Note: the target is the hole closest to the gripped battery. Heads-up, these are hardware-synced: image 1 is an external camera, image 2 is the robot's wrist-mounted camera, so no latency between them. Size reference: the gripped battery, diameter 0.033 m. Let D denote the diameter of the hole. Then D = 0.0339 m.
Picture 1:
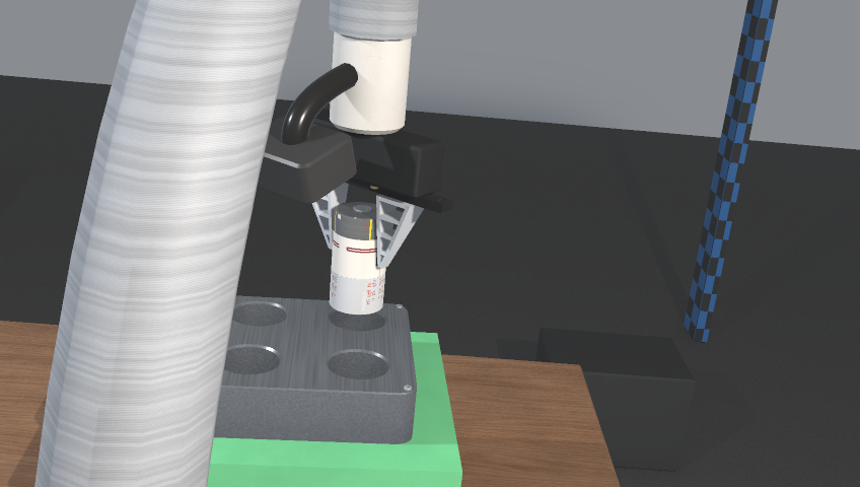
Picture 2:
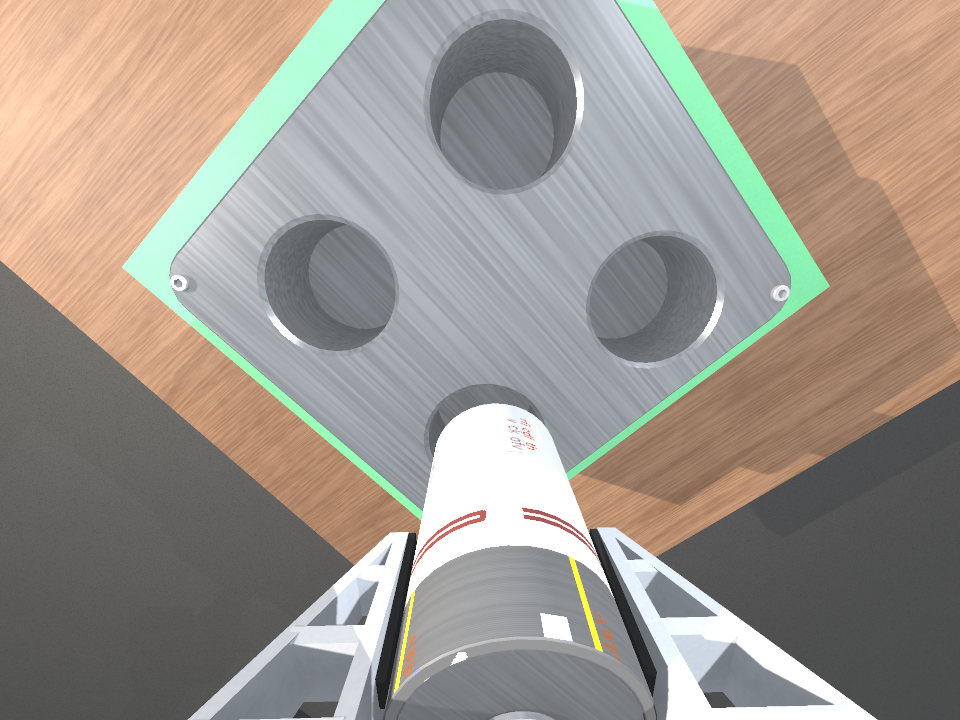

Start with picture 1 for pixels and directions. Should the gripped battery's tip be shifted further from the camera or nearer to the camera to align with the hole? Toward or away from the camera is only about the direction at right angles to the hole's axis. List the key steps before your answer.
Picture 1: tip at (356, 303), hole at (357, 318)
Picture 2: tip at (494, 458), hole at (485, 441)
Let g be the gap along the axis, d the offset away from picture 1's camera, and s the offset to the right in picture 1
s ≈ -1.6 mm
In picture 1 it looks 8.7 mm out along the axis: 0.91 g + 0.42 d = 8.7
In picture 2 it looks 2.3 mm across the axis (right is positive): 0.61 d - 0.79 s = 2.3
Solving: g = 8.8 mm, d = 1.7 mm
Answer: Nearer

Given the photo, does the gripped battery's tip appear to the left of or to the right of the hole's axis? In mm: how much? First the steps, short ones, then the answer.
Tip at (356, 303), hole at (357, 318)
Gap along the axis ≈ 8.8 mm
Pushed straight in, it lands at (355, 316)
Its miss has a component of 2.6 px to the left
Scale that way ≈ 1.62 px/mm
Offset = 2.6 / 1.62 = 1.6 mm
Answer: Left, 1.6 mm

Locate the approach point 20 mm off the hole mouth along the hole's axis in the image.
(359, 288)

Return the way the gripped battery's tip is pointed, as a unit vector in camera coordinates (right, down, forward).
[-0.09, 0.93, 0.35]

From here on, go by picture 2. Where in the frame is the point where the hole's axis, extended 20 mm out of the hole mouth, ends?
(487, 482)

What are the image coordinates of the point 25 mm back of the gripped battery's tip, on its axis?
(500, 523)

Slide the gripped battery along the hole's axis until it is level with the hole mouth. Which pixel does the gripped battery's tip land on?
(493, 441)
